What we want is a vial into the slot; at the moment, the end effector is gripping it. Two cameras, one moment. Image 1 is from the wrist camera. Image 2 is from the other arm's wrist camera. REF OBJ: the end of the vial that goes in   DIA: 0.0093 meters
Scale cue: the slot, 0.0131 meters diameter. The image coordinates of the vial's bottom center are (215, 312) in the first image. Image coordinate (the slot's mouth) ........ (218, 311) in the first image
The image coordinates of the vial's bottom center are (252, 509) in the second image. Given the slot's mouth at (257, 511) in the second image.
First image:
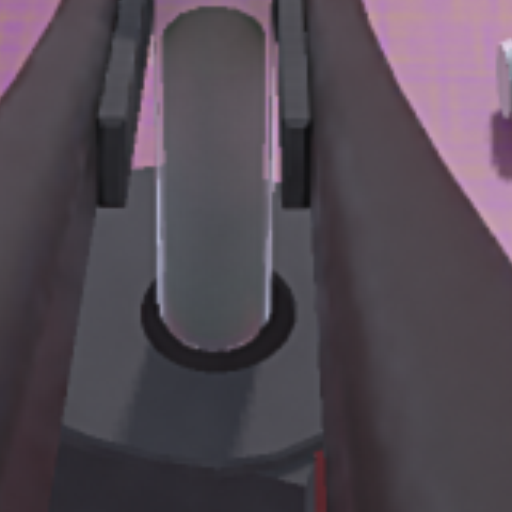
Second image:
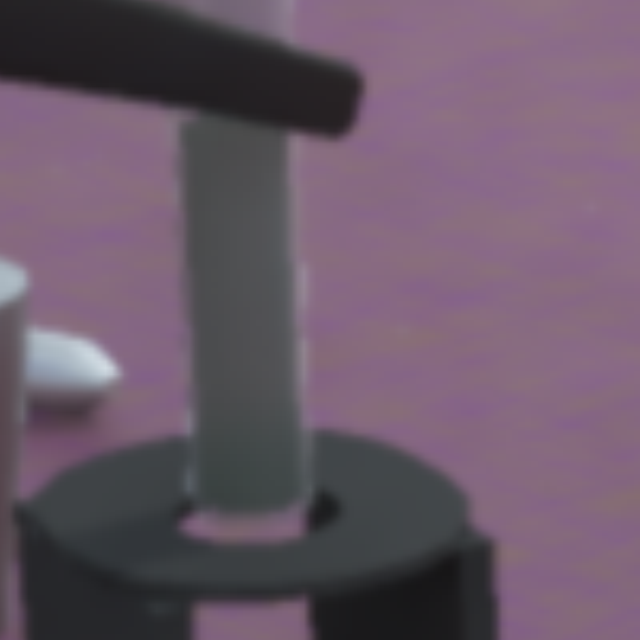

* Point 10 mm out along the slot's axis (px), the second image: (250, 387)
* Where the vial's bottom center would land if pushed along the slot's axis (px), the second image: (252, 511)
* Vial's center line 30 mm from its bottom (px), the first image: (213, 41)
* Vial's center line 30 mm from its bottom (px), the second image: (233, 128)
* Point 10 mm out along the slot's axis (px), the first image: (215, 226)
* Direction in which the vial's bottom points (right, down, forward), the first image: [0.00, 0.81, 0.59]
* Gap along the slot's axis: 0 mm
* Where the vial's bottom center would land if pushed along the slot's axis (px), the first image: (215, 314)
